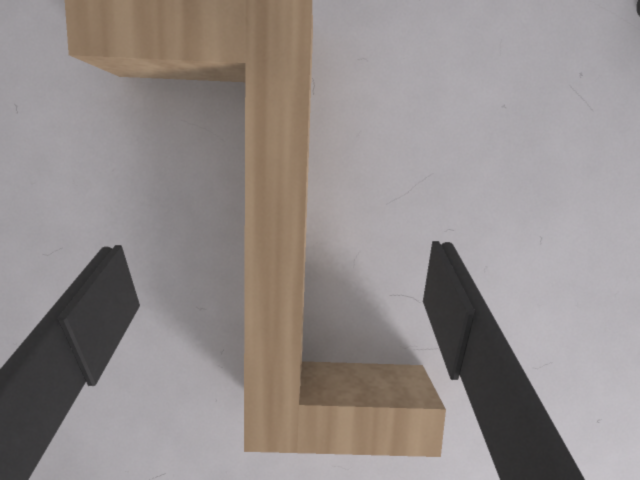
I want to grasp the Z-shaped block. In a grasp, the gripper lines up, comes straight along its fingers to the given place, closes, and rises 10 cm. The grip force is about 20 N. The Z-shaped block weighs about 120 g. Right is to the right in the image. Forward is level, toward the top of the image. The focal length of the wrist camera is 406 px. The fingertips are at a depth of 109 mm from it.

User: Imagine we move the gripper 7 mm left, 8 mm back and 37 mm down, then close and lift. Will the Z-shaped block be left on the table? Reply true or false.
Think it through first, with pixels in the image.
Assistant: Open fingertips: [159, 268] and [378, 265]
Their height above the table: 33 mm
Way in: clear.
The fingers overlap it by 5 mm from their tips.
Width at the pads: 21 mm
Once gripped, the pads press on it about 5° from head-on.
Weight: about 120 g
Center of mass: [278, 239]
The pads can hold that.
Answer: false
